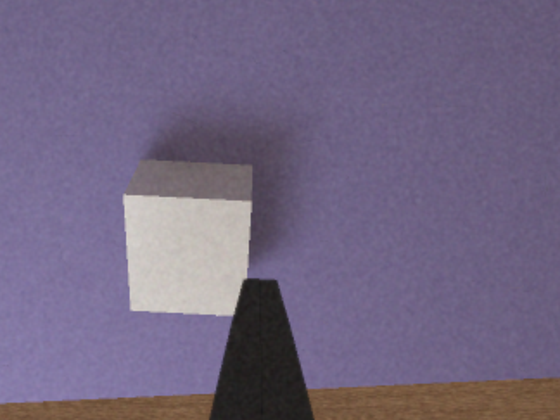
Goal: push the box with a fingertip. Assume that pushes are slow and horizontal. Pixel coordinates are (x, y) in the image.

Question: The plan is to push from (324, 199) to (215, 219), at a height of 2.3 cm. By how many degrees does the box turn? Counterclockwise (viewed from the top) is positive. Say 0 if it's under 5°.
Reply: 9
